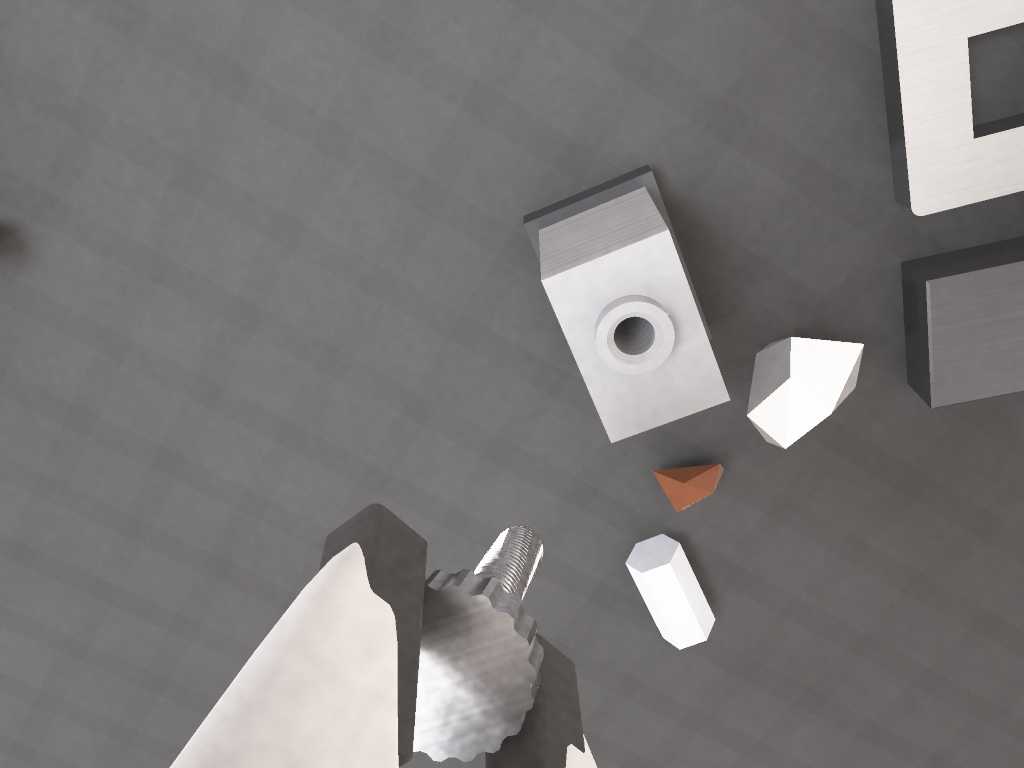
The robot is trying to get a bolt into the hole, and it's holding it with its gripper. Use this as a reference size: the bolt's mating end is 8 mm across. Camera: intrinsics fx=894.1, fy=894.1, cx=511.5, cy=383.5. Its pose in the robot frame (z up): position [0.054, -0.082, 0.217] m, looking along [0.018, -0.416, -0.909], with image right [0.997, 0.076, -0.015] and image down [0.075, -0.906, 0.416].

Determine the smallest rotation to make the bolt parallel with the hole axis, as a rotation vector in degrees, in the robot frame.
[19, 10, 0]

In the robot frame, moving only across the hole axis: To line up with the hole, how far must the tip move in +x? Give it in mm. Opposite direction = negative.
+21.2
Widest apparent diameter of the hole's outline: 42 px
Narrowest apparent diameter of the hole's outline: 38 px
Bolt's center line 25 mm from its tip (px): (492, 595)
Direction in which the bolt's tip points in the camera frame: [0.16, -0.07, 0.98]

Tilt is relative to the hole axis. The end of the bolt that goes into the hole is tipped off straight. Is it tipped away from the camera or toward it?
away

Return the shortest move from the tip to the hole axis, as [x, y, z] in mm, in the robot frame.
[21.2, 20.2, 0.0]
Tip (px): (520, 548)

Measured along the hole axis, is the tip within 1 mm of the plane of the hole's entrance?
No

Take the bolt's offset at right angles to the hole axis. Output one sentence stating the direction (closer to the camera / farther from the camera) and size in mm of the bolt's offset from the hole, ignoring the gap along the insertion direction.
The bolt is 15.1 mm farther from the camera.

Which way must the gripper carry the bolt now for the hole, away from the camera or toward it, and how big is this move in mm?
Toward the camera, 15.1 mm.
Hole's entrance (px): (635, 338)
